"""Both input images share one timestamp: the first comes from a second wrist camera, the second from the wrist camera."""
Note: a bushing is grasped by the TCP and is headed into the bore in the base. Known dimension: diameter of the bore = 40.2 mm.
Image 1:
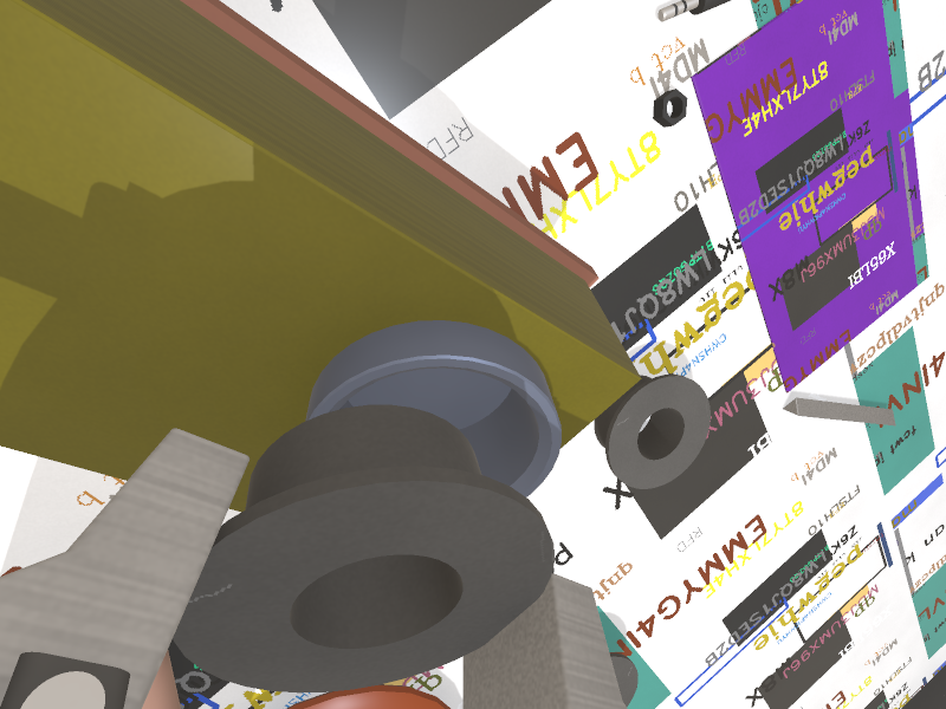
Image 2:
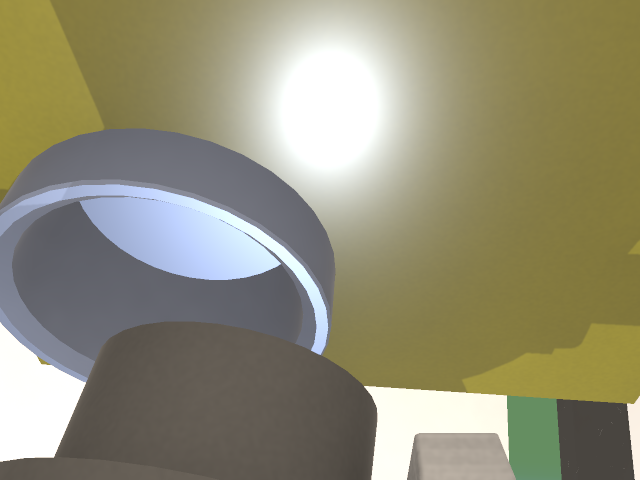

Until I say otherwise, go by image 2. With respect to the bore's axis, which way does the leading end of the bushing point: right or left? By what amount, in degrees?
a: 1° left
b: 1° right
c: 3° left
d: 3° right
d

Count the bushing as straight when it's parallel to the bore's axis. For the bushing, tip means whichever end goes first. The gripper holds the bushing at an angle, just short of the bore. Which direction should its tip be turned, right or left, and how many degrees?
Left, 3 degrees

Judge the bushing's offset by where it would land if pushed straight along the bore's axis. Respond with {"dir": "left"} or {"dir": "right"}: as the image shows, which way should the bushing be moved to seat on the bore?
{"dir": "left"}

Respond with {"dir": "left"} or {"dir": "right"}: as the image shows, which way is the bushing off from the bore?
{"dir": "right"}

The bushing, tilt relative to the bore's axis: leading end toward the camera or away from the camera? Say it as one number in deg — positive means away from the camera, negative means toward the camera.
-7

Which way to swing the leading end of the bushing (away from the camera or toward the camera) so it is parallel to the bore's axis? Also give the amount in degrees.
Away, 7°
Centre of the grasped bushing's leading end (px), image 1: [369, 488]
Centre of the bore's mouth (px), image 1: [435, 458]
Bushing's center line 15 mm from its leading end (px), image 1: [377, 577]
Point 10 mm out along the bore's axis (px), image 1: [438, 503]
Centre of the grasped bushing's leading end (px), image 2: [237, 398]
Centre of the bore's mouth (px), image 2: [156, 316]
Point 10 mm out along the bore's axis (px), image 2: [136, 379]
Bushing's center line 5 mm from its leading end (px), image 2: [226, 437]
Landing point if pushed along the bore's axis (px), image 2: [251, 322]
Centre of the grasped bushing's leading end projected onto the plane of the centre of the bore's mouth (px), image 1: [372, 433]

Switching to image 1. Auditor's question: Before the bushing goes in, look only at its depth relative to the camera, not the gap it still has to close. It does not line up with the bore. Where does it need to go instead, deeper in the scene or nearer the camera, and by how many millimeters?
Deeper in the scene, 7 mm
